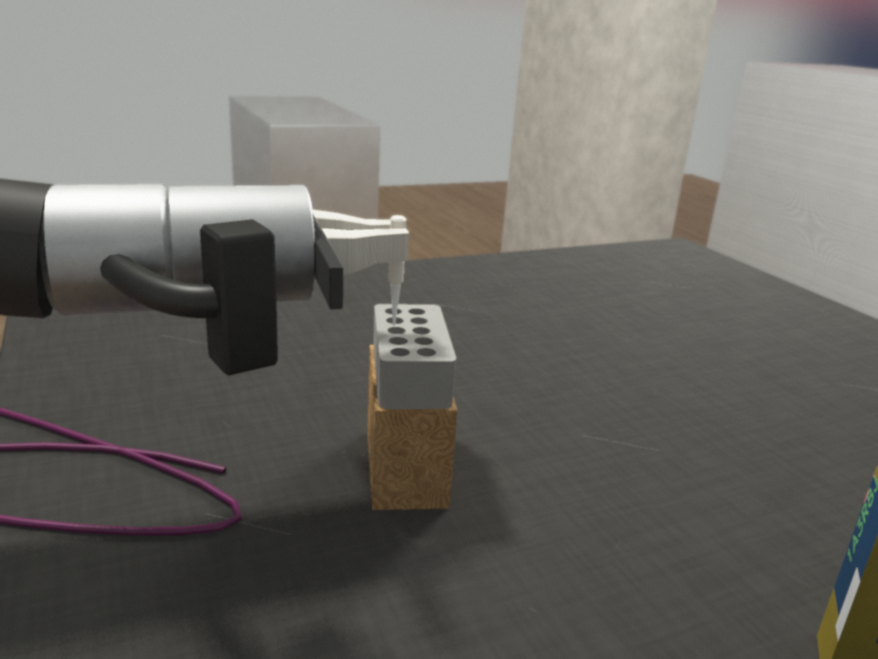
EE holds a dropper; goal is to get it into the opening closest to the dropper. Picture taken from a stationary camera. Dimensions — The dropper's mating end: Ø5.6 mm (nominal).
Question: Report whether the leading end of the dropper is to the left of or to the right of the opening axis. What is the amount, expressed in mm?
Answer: 1 mm left
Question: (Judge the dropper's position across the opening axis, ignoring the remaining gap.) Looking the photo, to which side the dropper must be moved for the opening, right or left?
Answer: Right
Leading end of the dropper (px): (394, 325)
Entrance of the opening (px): (396, 330)
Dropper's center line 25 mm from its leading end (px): (395, 282)
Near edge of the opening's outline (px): (396, 334)
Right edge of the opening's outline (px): (405, 330)
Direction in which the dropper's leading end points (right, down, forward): [-0.06, 0.91, 0.40]
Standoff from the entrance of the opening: 3 mm
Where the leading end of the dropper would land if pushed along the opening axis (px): (393, 330)
